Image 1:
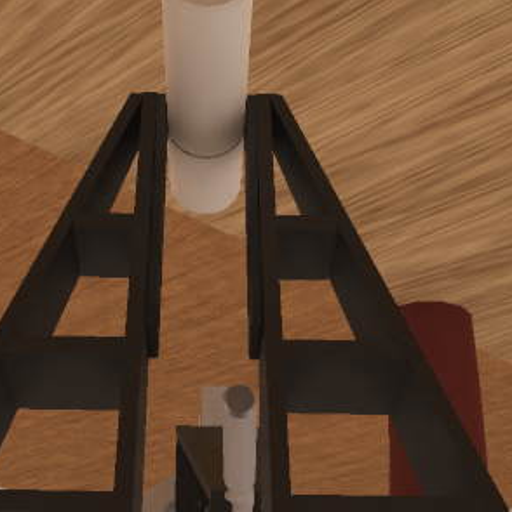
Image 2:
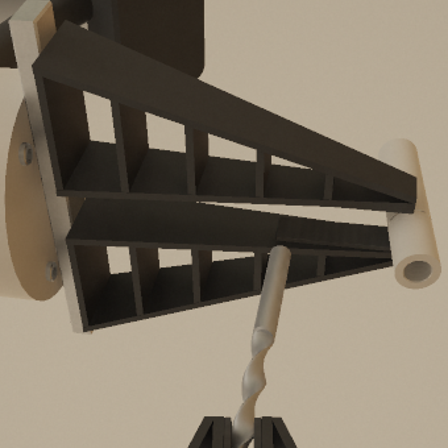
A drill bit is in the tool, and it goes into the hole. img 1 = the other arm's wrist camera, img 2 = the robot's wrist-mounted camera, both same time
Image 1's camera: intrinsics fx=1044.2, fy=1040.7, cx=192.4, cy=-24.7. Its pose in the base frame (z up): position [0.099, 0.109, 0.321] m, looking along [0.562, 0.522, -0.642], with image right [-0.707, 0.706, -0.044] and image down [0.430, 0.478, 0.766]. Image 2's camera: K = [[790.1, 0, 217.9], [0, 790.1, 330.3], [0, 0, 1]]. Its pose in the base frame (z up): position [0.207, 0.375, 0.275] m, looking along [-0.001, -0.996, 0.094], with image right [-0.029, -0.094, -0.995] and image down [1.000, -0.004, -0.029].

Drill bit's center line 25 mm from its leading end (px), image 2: [264, 331]
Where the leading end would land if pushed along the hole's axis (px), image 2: [280, 251]
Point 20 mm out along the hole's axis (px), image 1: [204, 241]
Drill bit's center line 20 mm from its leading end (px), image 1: [239, 461]

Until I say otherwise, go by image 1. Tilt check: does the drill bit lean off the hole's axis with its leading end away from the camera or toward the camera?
Away

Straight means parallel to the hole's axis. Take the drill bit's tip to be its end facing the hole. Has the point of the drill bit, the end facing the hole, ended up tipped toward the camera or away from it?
Away from it
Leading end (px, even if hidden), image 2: [280, 252]

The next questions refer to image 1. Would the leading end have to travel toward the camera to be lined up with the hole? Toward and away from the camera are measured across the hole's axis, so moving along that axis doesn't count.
No

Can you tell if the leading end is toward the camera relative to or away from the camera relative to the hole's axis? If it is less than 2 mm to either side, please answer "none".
Toward
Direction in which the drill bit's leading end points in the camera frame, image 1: [-0.03, -0.71, -0.70]
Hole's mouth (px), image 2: [417, 271]
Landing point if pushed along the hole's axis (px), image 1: [239, 398]
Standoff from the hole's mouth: 0 mm
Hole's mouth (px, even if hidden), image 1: [205, 181]
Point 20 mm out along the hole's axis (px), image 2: [429, 337]

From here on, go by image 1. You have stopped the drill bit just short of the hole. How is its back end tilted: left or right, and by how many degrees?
Right, 2°

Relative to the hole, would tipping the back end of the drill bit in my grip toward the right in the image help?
No
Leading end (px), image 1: [239, 399]
